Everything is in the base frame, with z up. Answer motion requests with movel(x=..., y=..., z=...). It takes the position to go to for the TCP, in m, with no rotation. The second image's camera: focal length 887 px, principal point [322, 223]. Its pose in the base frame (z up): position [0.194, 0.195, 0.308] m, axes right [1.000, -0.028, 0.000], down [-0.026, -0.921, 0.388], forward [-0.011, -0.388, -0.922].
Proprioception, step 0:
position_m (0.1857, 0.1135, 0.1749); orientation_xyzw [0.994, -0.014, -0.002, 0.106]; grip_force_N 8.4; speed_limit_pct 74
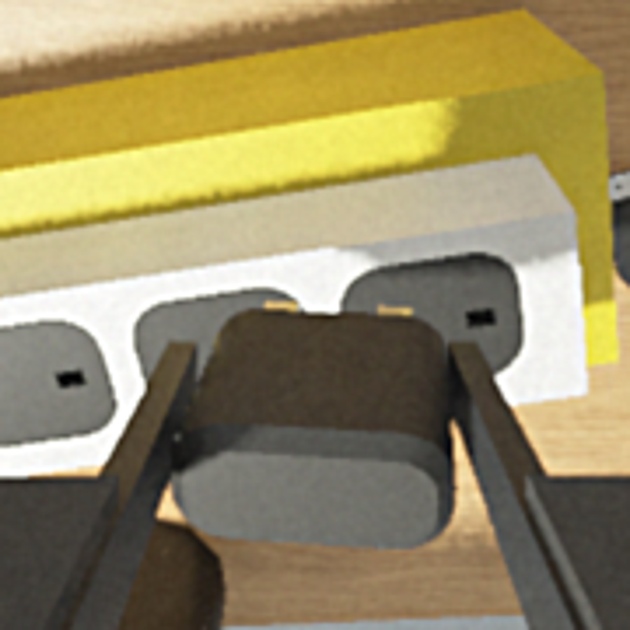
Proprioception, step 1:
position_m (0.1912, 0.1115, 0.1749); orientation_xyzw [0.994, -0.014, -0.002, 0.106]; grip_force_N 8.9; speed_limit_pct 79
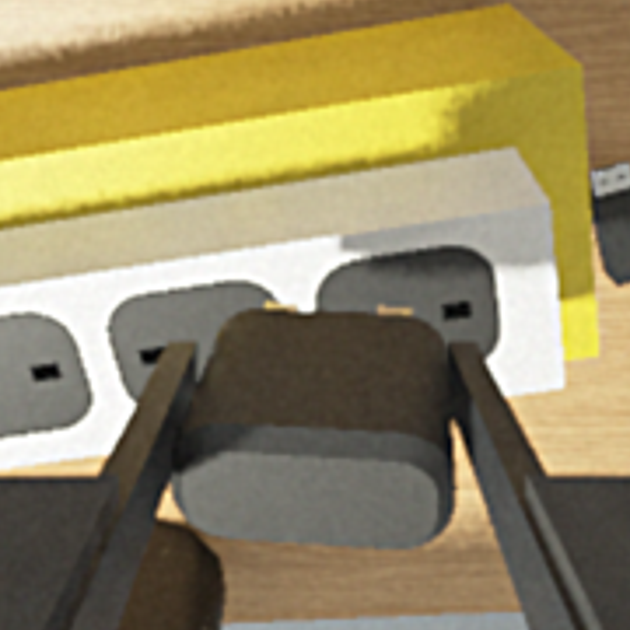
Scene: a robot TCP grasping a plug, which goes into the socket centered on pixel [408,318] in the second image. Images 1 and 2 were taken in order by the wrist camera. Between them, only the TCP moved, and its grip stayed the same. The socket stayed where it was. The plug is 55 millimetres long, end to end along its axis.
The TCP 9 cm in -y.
movel(x=0.1912, y=0.0215, z=0.1749)

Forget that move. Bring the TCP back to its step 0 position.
movel(x=0.1857, y=0.1135, z=0.1749)
